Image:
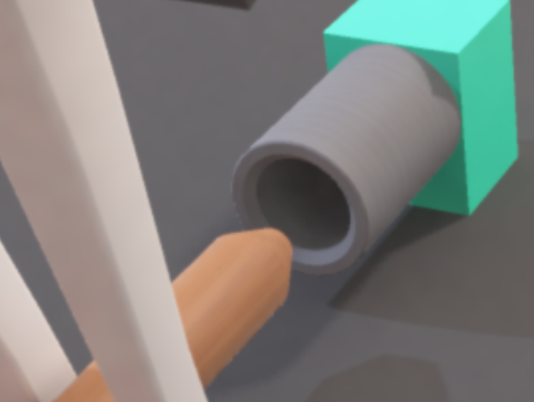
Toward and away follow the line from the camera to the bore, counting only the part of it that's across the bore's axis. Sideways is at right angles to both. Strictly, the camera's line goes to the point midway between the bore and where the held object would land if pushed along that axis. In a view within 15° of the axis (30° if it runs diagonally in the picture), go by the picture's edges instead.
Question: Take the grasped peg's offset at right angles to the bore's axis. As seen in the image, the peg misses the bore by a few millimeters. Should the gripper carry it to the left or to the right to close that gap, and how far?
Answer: To the left, 1.3 mm
